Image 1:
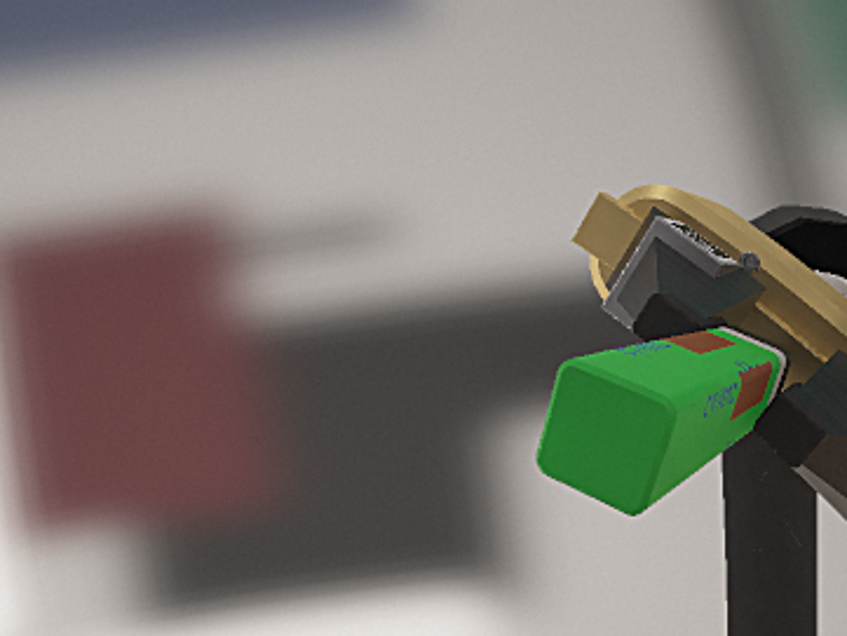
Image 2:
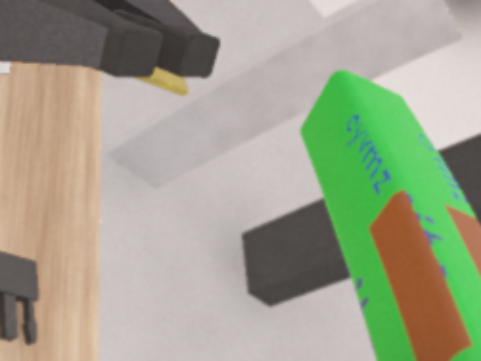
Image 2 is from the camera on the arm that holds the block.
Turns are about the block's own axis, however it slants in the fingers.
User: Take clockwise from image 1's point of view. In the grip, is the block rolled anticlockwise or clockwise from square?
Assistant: Anticlockwise
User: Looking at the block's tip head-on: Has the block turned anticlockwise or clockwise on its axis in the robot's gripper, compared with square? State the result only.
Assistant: Anticlockwise
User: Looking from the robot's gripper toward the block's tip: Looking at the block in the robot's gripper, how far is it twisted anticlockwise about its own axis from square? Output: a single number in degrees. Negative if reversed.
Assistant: -17
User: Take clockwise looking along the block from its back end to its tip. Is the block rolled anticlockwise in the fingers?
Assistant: No
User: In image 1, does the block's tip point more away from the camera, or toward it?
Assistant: Toward
